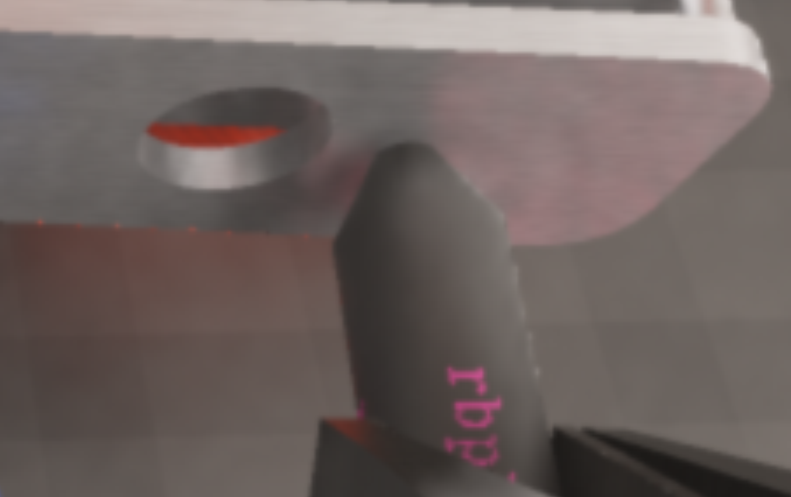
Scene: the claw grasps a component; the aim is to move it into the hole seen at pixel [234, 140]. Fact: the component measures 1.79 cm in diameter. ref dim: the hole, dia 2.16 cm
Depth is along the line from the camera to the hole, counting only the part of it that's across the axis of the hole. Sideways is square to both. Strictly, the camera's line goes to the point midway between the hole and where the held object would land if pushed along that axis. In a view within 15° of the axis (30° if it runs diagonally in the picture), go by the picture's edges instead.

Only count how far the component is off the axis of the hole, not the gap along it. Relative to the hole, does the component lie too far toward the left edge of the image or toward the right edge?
It lies too far toward the right edge.
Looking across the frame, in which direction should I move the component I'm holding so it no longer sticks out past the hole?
To the left.
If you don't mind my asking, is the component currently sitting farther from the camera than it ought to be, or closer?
farther
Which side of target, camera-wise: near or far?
Far.
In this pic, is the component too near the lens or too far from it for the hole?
Too far
